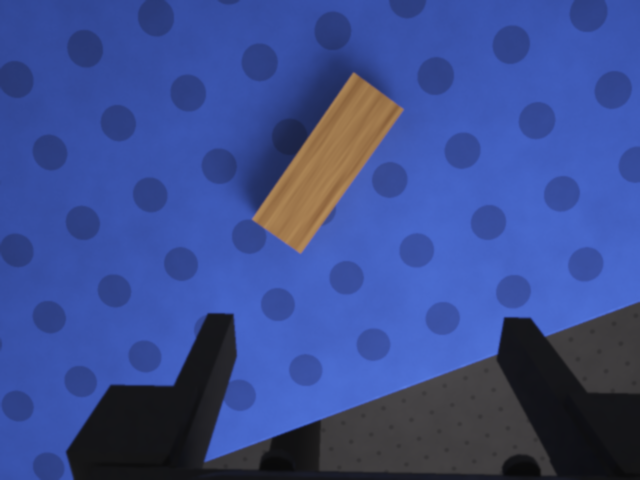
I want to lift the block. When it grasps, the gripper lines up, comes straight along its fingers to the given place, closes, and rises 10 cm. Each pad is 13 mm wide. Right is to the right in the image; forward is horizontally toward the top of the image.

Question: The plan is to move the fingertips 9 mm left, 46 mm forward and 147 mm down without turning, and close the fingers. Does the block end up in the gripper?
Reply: No.

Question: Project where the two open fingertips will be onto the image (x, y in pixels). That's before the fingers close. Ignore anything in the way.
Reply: [271, 170] and [391, 171]

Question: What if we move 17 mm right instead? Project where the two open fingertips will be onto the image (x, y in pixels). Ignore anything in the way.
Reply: [302, 332] and [566, 336]

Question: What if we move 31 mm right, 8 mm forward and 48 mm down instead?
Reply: [348, 269] and [538, 271]

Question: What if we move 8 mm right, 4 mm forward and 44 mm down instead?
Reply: [283, 280] and [475, 282]
